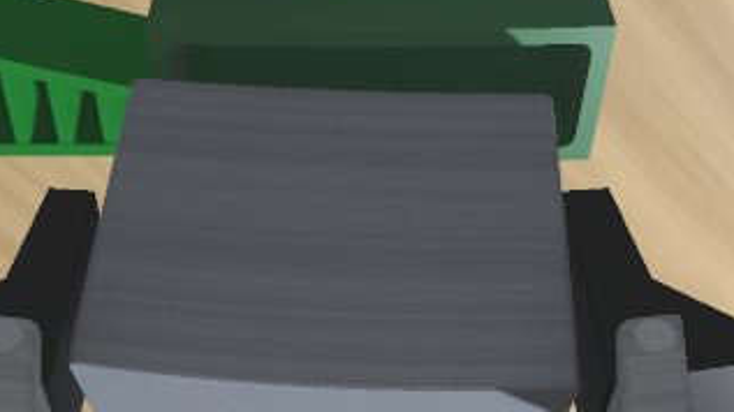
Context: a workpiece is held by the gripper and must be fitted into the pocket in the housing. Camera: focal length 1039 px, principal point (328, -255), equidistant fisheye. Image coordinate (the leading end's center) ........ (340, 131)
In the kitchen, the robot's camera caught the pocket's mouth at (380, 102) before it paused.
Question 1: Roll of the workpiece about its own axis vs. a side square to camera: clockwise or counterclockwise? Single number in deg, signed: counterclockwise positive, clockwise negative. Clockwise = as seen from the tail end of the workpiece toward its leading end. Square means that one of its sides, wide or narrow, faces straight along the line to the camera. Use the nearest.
+2.0
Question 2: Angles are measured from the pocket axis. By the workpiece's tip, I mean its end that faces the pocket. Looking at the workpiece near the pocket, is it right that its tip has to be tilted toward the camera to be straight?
No
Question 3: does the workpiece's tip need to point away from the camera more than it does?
yes
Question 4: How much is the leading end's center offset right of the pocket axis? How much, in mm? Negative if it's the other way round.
-6
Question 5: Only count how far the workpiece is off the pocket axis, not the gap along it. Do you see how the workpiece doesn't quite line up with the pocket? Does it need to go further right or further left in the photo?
It needs to go further right.
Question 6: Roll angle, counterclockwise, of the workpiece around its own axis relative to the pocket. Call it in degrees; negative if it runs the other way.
0.0
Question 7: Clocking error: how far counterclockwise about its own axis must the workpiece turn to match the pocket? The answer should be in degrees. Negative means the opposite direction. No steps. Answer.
0.0
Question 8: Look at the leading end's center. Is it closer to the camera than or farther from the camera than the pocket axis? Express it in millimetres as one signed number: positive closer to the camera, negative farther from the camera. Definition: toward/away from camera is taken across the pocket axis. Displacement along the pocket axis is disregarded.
-3
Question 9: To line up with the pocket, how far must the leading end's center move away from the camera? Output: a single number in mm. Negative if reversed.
-3
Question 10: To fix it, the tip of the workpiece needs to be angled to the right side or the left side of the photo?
It needs to be angled to the left side.
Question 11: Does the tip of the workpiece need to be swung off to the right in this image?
No.
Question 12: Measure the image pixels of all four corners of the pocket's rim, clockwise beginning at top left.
(167, 43), (593, 42), (573, 147), (180, 148)
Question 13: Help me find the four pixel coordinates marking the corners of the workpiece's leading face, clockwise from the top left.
(130, 75), (554, 92), (534, 172), (149, 156)
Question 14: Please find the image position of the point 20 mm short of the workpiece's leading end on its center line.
(332, 256)
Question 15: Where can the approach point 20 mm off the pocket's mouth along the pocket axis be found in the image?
(384, 210)
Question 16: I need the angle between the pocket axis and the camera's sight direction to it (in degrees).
43.6
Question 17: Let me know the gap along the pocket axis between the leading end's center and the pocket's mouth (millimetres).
3
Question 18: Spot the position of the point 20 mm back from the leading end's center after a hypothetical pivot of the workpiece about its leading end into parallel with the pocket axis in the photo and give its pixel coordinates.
(339, 242)
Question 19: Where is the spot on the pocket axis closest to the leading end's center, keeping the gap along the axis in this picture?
(380, 116)
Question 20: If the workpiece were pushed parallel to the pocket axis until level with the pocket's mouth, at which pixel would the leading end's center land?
(340, 116)
